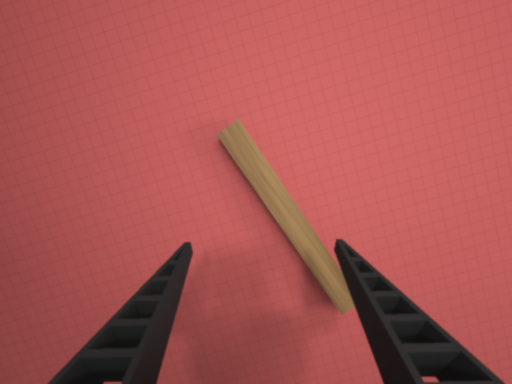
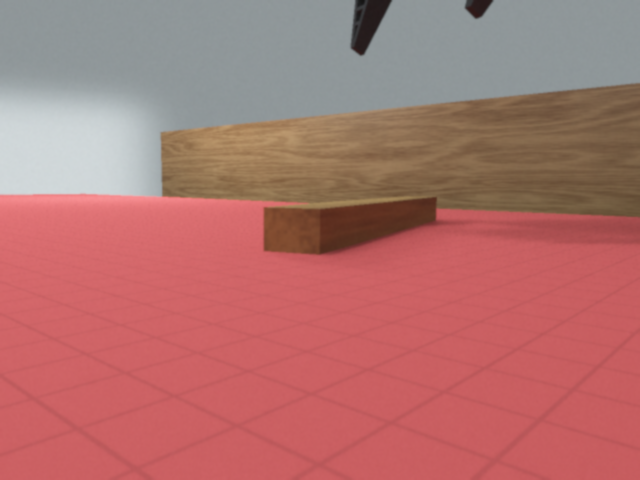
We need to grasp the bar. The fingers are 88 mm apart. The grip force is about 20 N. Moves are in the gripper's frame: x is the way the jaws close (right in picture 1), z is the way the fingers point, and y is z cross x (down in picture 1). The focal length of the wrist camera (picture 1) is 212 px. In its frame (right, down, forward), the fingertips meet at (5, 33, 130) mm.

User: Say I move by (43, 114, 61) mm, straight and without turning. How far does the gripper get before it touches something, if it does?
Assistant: About 118 mm
